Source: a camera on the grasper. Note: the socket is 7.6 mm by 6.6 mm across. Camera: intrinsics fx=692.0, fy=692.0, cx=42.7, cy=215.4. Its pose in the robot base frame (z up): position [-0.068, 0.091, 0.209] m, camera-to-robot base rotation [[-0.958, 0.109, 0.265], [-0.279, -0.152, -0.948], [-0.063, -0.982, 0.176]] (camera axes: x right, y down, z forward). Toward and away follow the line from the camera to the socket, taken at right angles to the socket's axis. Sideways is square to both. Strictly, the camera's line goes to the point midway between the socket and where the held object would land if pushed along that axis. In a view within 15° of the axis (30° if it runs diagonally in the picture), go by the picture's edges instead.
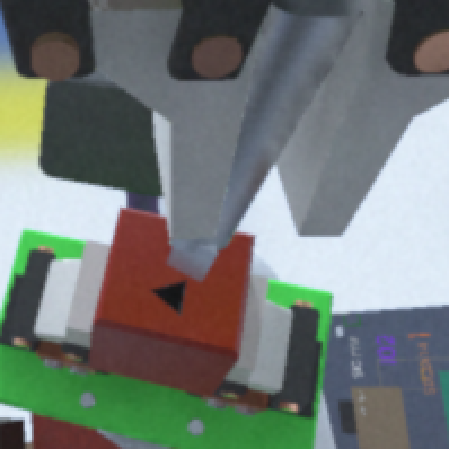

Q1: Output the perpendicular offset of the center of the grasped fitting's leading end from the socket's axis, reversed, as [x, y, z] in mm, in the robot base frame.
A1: [0.0, -0.6, 1.8]
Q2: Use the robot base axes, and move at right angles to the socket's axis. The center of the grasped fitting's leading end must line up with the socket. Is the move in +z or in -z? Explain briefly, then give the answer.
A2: Move right ≈ -0.7 mm, along [-0.90, -0.11, -0.42]
Move away from the camera ≈ 1.8 mm, along [-0.36, -0.38, 0.85]
z: -0.7 × -0.42 + 1.8 × 0.85 = 1.8 mm
Final answer: +z
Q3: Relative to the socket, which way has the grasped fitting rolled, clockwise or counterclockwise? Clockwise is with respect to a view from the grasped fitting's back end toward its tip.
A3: counterclockwise
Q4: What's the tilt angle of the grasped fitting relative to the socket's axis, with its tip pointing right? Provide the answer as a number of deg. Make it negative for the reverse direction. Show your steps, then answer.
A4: Tip at (187, 264)
50 mm back along its center line: (273, 94)
If it were straight, that would be at (251, 92)
The difference has a component of 21.9 px right
At about 8.79 px/mm, that's 21.9 / 8.79 = 2.5 mm
Its back end leans asin(2.5 / 50) = 3° that way, so its tip points left
Final answer: -3
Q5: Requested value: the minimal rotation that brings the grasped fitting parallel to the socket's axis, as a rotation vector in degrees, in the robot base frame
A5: [0, 1, -3]
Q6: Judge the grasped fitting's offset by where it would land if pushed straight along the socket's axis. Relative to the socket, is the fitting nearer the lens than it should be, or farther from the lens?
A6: Nearer
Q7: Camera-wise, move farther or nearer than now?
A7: Farther
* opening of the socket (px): (172, 295)
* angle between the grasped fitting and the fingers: 14°
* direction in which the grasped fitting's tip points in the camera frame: [-0.02, 0.46, 0.89]
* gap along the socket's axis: 20.2 mm
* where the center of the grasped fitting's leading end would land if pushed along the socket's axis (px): (173, 303)
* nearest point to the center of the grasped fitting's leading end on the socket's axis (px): (186, 254)
